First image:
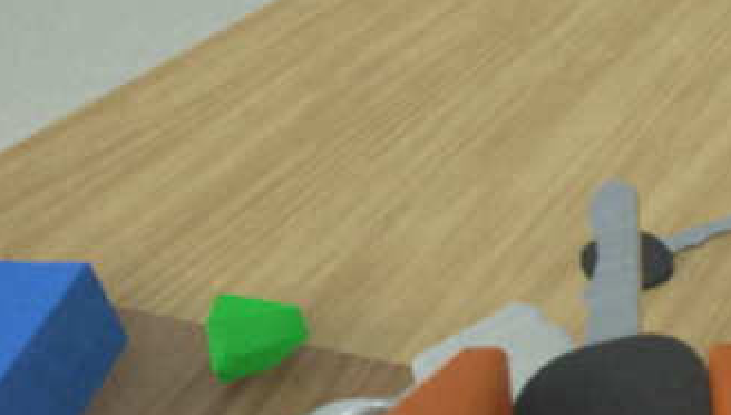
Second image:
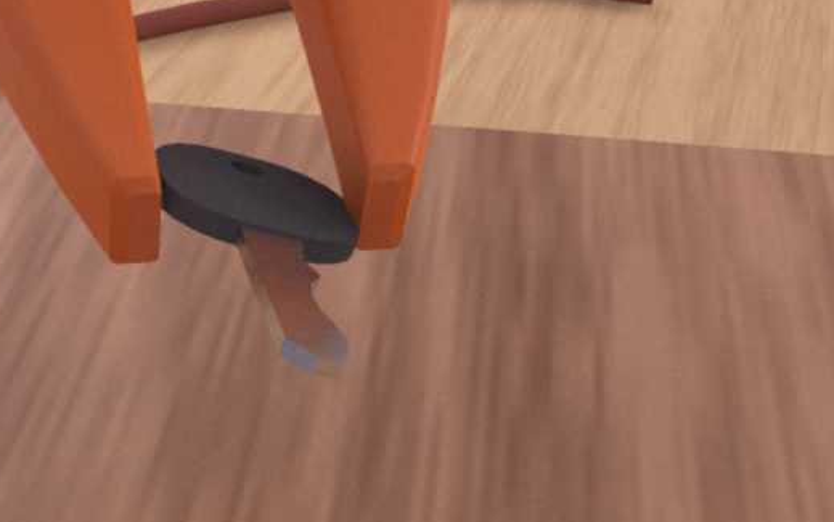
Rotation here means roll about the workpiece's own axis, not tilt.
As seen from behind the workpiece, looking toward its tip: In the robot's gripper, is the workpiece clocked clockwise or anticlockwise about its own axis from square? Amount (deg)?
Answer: 17.7° anticlockwise

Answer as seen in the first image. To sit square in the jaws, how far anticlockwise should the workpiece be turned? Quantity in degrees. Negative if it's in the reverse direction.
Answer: -17.7

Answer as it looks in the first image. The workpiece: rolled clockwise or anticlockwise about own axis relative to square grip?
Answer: Anticlockwise

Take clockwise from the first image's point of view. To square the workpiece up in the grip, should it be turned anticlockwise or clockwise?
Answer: Clockwise

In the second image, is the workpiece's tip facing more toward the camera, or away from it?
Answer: Toward
